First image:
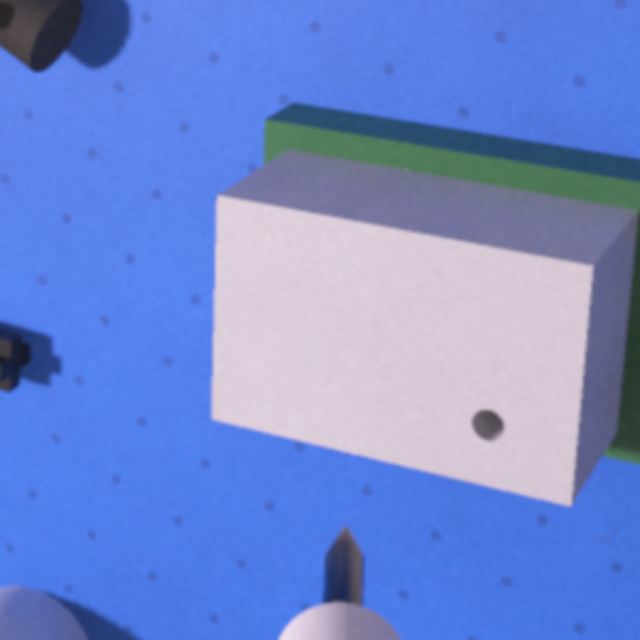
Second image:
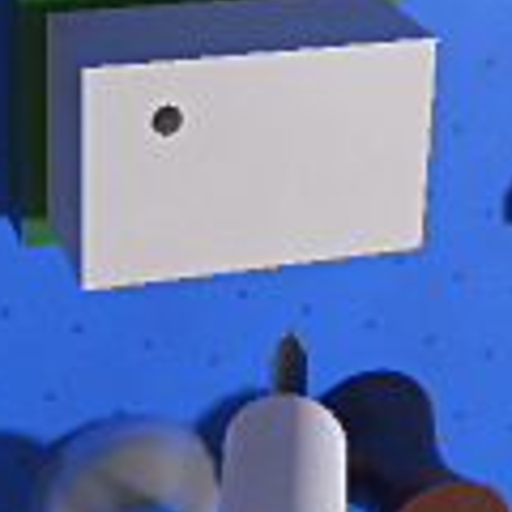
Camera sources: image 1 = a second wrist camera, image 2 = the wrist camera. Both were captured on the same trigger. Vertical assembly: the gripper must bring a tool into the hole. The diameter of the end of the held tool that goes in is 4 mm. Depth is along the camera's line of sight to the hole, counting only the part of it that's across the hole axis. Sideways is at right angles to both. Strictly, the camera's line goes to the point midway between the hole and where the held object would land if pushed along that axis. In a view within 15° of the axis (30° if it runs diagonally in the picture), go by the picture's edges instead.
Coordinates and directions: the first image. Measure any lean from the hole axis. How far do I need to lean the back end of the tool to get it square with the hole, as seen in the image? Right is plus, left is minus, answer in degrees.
-18.7°
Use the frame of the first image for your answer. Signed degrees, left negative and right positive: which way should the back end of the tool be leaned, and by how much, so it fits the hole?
-18.7°
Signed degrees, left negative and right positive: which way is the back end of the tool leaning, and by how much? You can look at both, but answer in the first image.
+18.7°
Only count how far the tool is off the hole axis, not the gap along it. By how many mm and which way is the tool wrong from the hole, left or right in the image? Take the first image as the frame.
5.0 mm left
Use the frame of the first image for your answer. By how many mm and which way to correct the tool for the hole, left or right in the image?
5.0 mm right
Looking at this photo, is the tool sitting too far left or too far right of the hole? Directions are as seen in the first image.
It's sitting too far left.
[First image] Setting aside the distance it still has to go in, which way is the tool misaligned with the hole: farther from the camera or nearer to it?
Nearer
